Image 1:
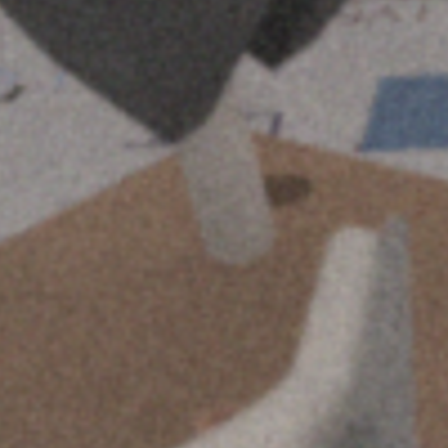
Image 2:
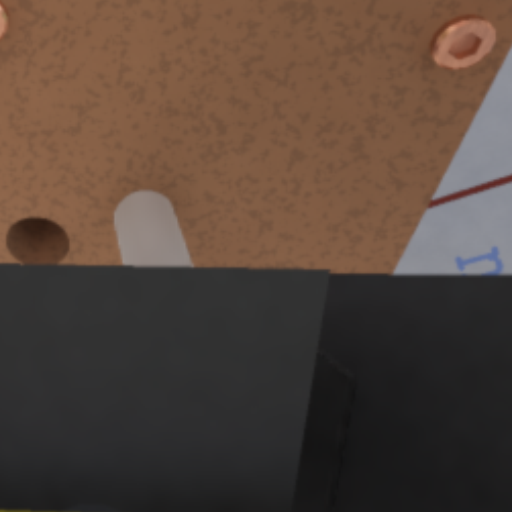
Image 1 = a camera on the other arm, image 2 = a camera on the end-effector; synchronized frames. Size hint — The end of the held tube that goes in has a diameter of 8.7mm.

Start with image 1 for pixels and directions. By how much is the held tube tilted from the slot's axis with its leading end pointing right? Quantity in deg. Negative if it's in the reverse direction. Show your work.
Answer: Leading end at x=242, y=245
10 mm back along its center line: x=223, y=179
If it were straight, that would be at x=229, y=172
The difference has a component of 7.2 px left
At about 8.37 px/mm, that's 7.2 / 8.37 = 0.9 mm
Its rear end leans asin(0.9 / 10) = 5° that way, so its leading end points right
=> 5

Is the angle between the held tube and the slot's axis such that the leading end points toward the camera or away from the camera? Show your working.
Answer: If it were straight, the held tube would be seen about 64° from end-on
It's seen about 56° from end-on
Its rear end leans 64 - 56 = 8° toward the camera, so its leading end points away from the camera
=> away

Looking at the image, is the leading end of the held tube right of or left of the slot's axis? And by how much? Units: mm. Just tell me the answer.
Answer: left, 5.3 mm

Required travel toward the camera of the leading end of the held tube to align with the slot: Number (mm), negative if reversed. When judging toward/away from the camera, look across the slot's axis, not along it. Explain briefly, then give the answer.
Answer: Image 1: leading end at x=242, y=245, slot at x=275, y=190
Image 2: leading end at x=142, y=212, slot at x=37, y=242
Let g be the gap along the axis, d the offset away from image 1's camera, and s the offset to the right in image 1
s ≈ -5.3 mm
In image 1 it looks -6.2 mm out along the axis: 0.91 g + 0.41 d = -6.2
In image 2 it looks 14.4 mm across the axis (right is positive): -0.59 d - 0.81 s = 14.4
Solving: g = 0.9 mm, d = -17.1 mm
=> -17.1
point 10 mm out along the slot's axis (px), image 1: x=265, y=120
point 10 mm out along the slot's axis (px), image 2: x=29, y=283
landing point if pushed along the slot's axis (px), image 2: x=142, y=208
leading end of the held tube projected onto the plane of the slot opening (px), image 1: x=243, y=253
